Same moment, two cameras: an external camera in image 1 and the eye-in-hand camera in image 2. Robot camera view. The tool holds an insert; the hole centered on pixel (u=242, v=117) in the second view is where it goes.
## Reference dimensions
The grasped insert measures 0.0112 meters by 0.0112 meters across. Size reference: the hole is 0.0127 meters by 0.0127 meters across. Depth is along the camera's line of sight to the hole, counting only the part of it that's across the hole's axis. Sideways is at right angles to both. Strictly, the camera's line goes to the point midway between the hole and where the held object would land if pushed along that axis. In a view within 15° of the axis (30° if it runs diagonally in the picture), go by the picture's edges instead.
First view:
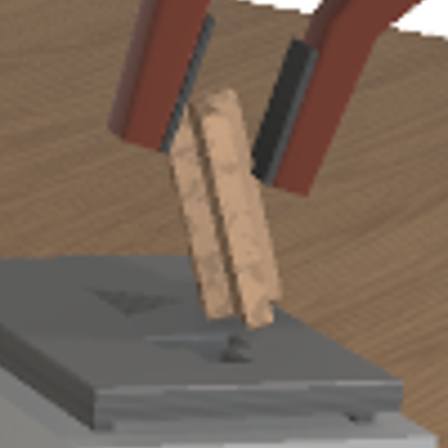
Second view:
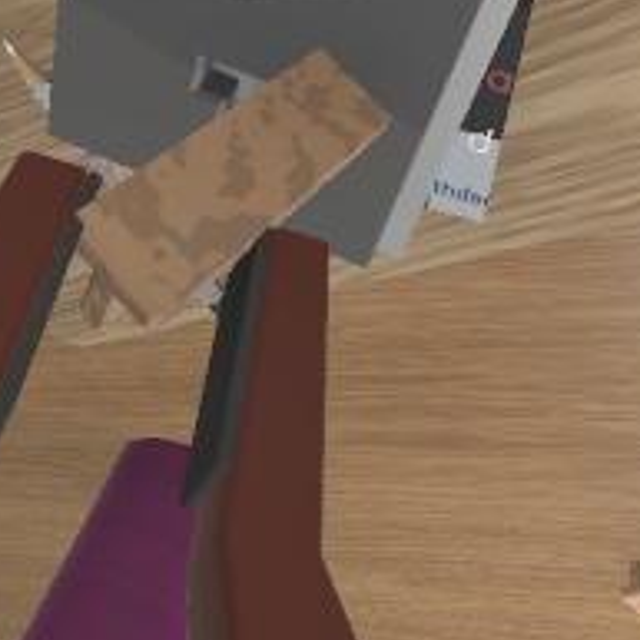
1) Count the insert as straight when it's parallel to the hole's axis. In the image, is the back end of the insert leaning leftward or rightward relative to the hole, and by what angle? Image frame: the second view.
Leftward, 20°
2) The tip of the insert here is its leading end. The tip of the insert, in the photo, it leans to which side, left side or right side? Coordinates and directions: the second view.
right
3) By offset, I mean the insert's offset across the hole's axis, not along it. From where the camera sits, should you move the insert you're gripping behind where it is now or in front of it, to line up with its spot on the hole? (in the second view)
Behind
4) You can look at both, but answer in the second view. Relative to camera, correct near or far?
Far
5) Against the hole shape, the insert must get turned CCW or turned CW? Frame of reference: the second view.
CCW
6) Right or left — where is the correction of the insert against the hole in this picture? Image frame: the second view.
Left
